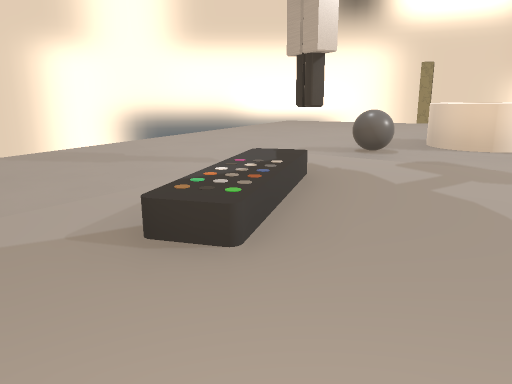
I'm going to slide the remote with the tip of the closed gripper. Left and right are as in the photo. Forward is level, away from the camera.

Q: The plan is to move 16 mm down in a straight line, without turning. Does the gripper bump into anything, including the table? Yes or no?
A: No
